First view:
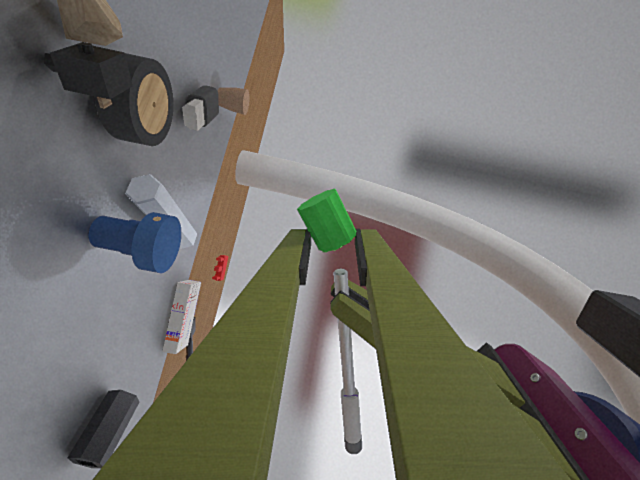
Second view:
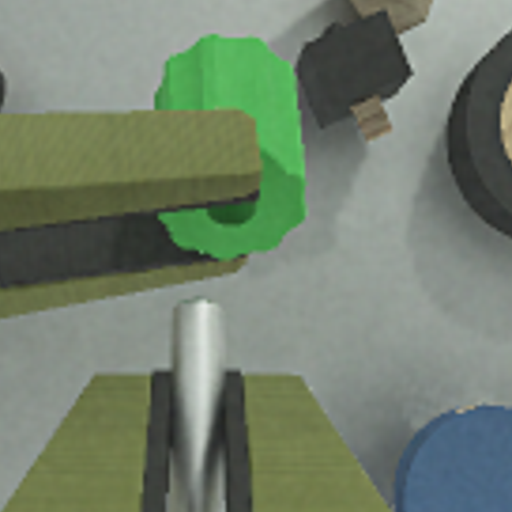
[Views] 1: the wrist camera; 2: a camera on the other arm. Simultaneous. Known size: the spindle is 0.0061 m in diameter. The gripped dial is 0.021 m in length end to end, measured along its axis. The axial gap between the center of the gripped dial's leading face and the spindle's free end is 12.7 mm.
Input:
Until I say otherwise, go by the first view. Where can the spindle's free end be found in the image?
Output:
(340, 271)
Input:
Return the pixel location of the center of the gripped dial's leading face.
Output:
(338, 241)
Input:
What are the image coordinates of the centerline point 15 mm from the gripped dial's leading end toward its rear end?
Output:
(323, 211)
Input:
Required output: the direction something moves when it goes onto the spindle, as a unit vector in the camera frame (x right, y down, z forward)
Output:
[0.09, 0.94, 0.32]
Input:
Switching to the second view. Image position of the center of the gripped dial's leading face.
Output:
(231, 207)
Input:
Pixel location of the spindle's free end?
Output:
(197, 305)
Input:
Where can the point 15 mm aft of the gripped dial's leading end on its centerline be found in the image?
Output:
(227, 124)
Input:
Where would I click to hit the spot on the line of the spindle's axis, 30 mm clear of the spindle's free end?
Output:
(198, 78)
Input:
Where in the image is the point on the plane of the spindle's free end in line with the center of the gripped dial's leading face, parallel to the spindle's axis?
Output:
(232, 305)
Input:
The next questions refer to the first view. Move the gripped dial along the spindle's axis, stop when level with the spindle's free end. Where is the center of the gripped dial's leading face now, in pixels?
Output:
(340, 267)
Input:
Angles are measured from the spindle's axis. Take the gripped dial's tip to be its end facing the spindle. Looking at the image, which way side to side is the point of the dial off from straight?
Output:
Right
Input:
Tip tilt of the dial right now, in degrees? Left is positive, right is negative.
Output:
-21.5°
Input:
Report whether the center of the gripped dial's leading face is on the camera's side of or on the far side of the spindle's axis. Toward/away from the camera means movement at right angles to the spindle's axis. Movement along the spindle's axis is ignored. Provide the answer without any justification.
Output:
far side
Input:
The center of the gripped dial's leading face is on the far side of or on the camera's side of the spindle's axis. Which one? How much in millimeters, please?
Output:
4 mm to the far side
